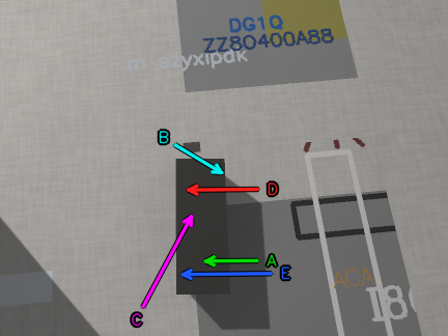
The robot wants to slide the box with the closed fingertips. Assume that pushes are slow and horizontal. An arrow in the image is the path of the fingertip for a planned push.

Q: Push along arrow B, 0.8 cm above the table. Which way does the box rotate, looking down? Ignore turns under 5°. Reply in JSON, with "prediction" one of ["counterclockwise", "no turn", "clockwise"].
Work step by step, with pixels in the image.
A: The push goes from [175, 145] to [221, 172].
In the image, it goes mostly right.
The center of mass is at [200, 223].
The push's line passes above the center of mass.
Pushing right, above the center of mass, turns it clockwise.
Answer: {"prediction": "clockwise"}
